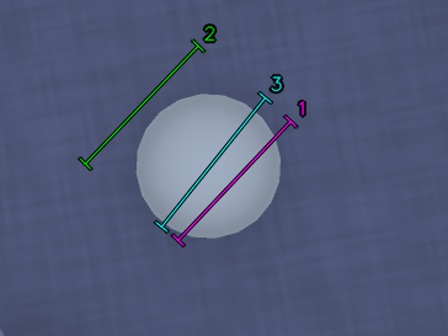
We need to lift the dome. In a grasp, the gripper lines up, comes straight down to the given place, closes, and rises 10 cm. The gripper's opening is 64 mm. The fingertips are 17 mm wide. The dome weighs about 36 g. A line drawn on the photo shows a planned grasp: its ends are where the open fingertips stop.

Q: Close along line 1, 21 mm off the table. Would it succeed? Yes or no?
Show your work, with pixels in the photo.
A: Open fingertips: [178, 240] and [290, 121]
Way in: clear.
The fingers overlap it by 9 mm from their tips.
They meet a corner or a slope.
That's too steep for friction to hold.
Answer: No
